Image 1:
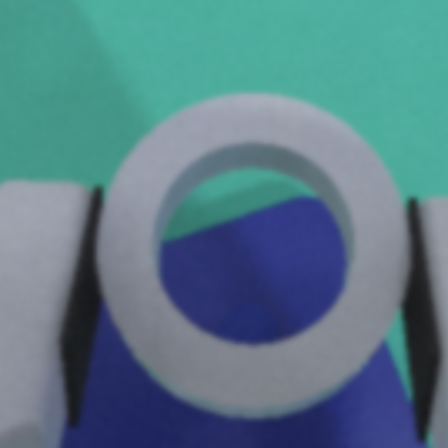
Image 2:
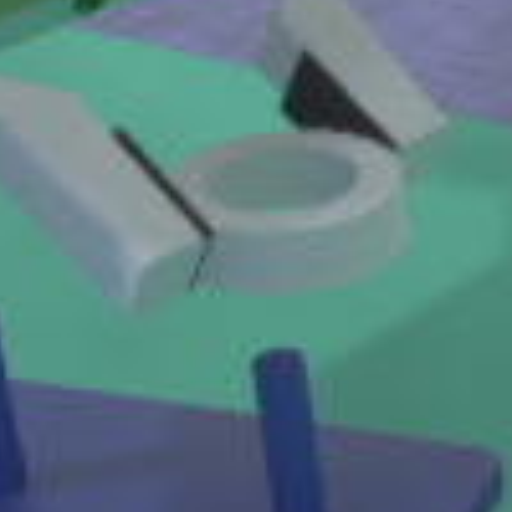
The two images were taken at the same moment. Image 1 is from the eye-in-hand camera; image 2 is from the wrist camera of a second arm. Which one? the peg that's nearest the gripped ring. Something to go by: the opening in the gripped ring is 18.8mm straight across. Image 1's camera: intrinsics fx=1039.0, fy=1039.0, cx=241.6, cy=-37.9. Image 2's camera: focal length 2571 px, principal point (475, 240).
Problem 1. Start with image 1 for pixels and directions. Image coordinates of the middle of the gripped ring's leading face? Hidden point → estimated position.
(252, 260)

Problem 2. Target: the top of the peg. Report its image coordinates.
(249, 335)

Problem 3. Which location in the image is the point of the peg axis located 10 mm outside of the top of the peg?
(254, 318)

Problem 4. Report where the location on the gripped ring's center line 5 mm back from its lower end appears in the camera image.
(253, 247)

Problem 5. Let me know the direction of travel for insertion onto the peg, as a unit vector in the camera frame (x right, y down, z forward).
[-0.05, 0.49, 0.87]

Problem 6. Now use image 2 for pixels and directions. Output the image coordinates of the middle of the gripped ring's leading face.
(287, 241)

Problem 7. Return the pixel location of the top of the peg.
(278, 361)

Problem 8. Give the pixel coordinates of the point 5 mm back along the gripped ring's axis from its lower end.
(283, 204)

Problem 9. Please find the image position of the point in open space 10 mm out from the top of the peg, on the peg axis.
(268, 292)

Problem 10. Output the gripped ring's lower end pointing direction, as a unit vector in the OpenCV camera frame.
[0.05, 0.89, 0.44]

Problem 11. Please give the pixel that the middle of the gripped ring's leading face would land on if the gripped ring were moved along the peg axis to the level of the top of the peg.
(304, 369)

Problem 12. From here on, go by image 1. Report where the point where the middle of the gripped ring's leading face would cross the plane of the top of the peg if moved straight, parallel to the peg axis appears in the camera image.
(243, 297)

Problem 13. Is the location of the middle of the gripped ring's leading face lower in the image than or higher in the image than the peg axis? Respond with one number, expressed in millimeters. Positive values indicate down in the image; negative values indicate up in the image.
-4.1

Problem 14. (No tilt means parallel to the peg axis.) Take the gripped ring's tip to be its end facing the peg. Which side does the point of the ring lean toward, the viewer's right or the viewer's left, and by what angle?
The viewer's right, 3°

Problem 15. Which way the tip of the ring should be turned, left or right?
It should be turned to the left.

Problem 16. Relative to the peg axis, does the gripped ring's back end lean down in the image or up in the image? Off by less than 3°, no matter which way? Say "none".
none

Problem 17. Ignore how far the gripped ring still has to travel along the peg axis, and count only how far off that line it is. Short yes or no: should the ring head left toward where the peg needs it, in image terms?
No

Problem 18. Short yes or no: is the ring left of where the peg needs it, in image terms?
Yes

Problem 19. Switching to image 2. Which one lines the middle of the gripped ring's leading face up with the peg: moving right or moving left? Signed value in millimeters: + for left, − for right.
3.1

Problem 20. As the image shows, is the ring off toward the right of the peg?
Yes
